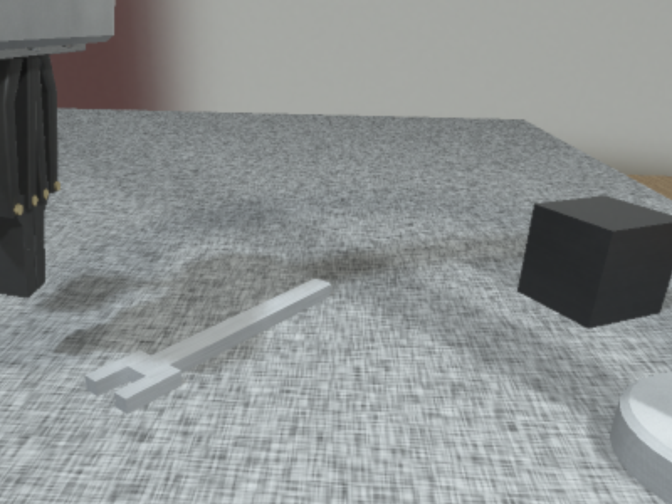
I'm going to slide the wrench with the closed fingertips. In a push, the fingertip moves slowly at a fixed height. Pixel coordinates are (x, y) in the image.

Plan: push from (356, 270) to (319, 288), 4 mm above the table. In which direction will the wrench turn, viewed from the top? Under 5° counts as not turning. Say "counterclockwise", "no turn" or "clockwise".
no turn
